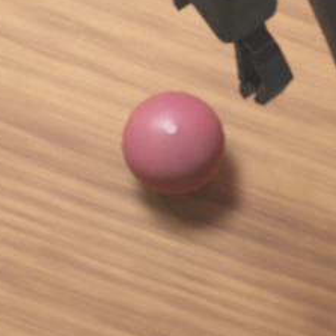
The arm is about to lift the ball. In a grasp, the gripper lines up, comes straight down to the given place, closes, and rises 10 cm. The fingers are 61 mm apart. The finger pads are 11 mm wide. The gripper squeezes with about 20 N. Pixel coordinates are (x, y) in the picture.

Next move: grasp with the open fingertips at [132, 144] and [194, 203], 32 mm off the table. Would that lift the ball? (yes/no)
no
